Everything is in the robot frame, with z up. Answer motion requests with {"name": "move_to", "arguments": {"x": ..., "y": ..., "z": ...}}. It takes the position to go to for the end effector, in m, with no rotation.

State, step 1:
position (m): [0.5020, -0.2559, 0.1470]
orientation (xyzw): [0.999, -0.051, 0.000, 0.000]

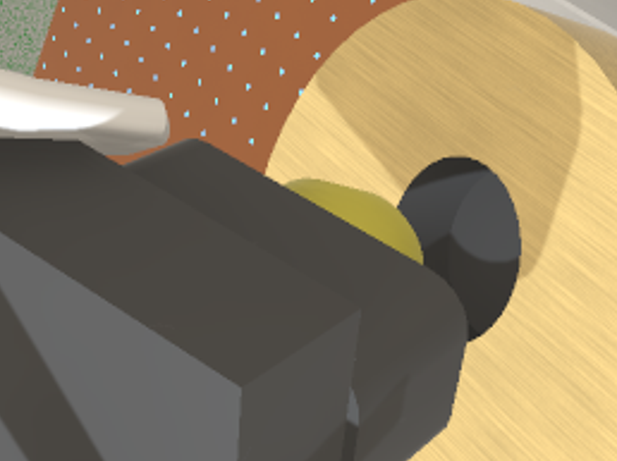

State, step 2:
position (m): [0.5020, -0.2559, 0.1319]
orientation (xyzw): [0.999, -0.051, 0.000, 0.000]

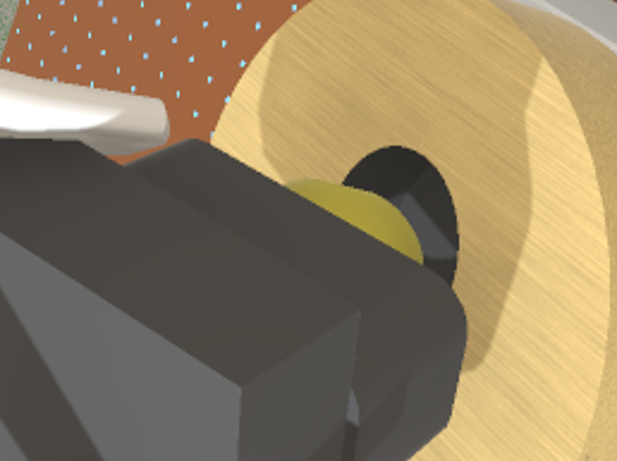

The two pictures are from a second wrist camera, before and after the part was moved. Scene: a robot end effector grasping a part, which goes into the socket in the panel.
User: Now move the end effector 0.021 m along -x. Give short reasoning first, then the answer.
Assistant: Now at [0.5020, -0.2559, 0.1319]
Move by [-0.0210, 0.0000, 0.0000]
x: 0.5020 - 0.0210 = 0.4810
y: -0.2559 + 0.0000 = -0.2559
z: 0.1319 + 0.0000 = 0.1319
Final answer: {"name": "move_to", "arguments": {"x": 0.4810, "y": -0.2559, "z": 0.1319}}
